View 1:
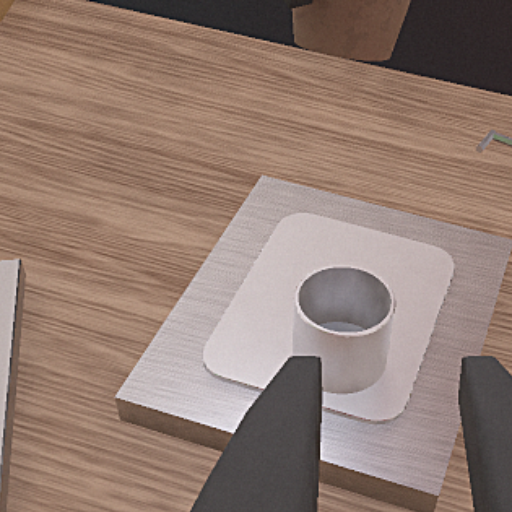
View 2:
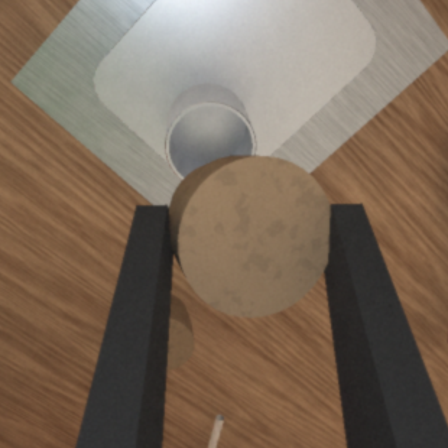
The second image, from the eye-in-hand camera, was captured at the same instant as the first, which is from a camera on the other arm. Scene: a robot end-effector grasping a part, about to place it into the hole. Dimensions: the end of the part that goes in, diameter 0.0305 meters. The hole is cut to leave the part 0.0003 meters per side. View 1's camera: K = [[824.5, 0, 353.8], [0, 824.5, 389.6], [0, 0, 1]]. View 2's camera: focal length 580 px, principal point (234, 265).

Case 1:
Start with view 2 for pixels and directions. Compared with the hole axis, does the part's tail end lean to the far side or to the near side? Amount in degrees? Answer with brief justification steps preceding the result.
Leading end at (220, 215)
20 mm back along its center line: (247, 232)
If it were straight, that would be at (226, 255)
The difference has a component of 17.4 px to the near side
At about 4.25 px/mm, that's 17.4 / 4.25 = 4.1 mm
Its tail end leans asin(4.1 / 20) = 12° that way, so its leading end points to the far side
Answer: near side, 12°
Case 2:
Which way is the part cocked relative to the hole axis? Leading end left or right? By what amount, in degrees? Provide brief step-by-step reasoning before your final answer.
Leading end at (220, 215)
20 mm back along its center line: (247, 232)
If it were straight, that would be at (226, 255)
The difference has a component of 24.1 px right
At about 4.81 px/mm, that's 24.1 / 4.81 = 5.0 mm
Its tail end leans asin(5.0 / 20) = 14° that way, so its leading end points left
Answer: left, 14°
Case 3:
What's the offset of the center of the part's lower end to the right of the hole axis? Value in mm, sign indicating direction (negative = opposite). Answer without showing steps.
0.0
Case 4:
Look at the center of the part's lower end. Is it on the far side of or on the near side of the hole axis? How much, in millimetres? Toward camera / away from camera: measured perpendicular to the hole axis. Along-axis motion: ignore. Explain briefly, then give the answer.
View 2: leading end at (220, 215), hole at (211, 147)
View 1: leading end at (342, 48), hole at (344, 298)
Let g be the gap along the axis, d the offset away from view 2's camera, and s the offset to the right in view 2
s ≈ 0.0 mm
In view 2 it looks 15.9 mm out along the axis: 0.32 g + 0.95 d = 15.9
In view 1 it looks 64.6 mm out along the axis: 0.72 g - 0.54 d + 0.44 s = 64.6
Solving: g = 81.6 mm, d = -10.8 mm
Answer: near side, 10.8 mm
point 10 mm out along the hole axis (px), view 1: (347, 276)
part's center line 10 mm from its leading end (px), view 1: (348, 7)
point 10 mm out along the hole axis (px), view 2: (212, 156)
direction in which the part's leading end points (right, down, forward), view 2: [-0.30, -0.26, 0.92]
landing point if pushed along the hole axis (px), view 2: (206, 120)
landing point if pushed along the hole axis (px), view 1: (326, 280)
